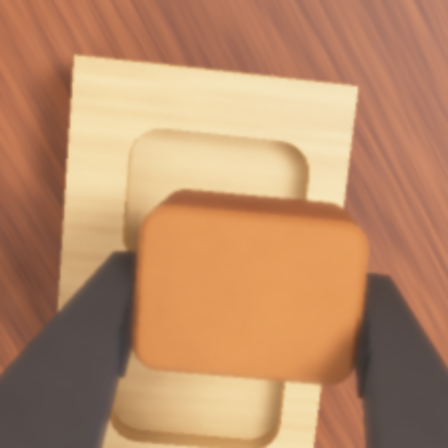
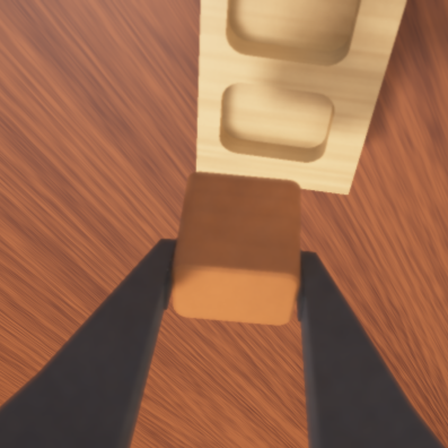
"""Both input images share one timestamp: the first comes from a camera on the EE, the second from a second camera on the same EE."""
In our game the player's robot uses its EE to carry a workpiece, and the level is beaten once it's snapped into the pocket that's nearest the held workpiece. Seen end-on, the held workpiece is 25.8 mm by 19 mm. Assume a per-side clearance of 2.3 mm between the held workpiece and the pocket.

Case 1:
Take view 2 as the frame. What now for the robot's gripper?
Tilt the workpiece's tail end 3° to the left and 2° nearer to the camera, pivoting on its leading end. Shift the workpiece 6 mm to the right and 3 mm further from the camera. Then push it straight in.
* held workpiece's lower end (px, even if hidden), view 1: (252, 263)
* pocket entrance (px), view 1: (215, 204)
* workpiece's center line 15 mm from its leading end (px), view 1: (250, 280)
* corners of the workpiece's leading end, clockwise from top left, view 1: (168, 191), (347, 208), (334, 334), (159, 318)
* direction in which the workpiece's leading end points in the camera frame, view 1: [0.00, -0.18, 0.98]
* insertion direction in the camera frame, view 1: [-0.04, -0.23, 0.97]
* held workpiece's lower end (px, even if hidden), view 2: (242, 202)
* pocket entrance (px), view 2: (275, 124)
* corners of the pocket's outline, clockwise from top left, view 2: (222, 80), (338, 95), (321, 165), (218, 151)
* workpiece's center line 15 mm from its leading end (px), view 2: (238, 252)
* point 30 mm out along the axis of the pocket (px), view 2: (266, 201)
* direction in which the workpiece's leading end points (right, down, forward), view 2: [0.06, -0.80, 0.60]
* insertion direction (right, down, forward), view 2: [0.10, -0.77, 0.63]
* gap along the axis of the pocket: 35 mm
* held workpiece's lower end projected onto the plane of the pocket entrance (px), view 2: (256, 113)
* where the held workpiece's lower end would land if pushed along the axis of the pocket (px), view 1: (246, 225)
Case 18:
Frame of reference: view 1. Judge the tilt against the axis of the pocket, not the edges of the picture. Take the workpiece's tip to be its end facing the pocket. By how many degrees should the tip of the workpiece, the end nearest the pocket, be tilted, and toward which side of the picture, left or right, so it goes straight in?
2° to the left
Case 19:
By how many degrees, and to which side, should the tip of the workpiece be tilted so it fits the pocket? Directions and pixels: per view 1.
2° to the left
